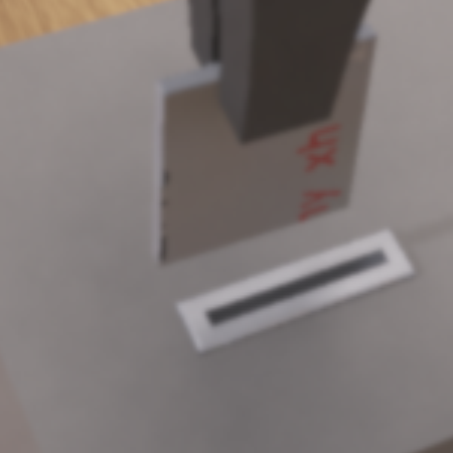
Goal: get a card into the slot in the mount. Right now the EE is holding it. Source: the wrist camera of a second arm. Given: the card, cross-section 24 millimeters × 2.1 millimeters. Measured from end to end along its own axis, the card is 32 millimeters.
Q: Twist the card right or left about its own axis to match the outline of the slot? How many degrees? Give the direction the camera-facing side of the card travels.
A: Right, 2°

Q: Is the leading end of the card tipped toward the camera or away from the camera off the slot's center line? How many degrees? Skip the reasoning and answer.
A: 0°

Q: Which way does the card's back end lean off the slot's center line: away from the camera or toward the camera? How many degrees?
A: 0°

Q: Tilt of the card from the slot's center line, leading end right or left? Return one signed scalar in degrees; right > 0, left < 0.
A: 0
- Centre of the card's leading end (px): (252, 231)
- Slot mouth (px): (298, 286)
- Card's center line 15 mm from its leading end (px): (259, 154)
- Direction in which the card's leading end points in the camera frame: [-0.16, 0.60, 0.78]
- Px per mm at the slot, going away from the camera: 6.8
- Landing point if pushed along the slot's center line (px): (246, 287)
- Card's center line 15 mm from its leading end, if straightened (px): (259, 154)
